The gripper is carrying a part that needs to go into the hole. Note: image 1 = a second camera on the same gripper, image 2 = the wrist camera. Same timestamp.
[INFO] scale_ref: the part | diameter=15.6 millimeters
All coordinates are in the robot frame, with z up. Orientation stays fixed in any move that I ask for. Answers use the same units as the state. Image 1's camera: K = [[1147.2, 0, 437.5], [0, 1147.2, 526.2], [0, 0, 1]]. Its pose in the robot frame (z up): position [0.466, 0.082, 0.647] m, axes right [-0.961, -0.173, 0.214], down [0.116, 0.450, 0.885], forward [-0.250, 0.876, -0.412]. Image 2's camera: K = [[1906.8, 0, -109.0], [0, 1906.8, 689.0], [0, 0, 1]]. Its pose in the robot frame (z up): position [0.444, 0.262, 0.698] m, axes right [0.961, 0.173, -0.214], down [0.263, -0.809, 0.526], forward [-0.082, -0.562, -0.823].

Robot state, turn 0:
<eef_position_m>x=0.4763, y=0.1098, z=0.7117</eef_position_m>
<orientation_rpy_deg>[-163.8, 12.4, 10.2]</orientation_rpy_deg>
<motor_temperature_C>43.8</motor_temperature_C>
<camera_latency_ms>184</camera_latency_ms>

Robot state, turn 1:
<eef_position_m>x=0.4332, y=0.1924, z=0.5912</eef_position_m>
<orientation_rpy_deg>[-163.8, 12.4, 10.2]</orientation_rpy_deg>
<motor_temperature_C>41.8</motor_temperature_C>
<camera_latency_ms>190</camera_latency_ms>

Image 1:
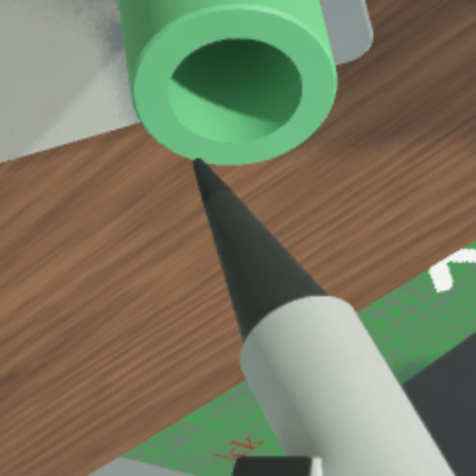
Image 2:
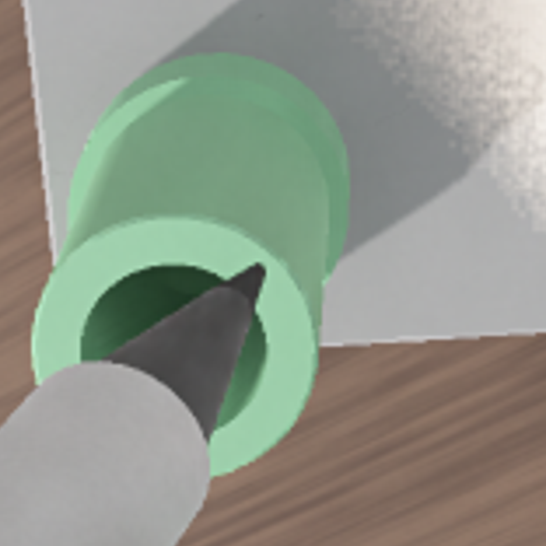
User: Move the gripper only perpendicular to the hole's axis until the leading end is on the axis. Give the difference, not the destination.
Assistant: x=-0.0053, y=-0.0103, z=0.0000
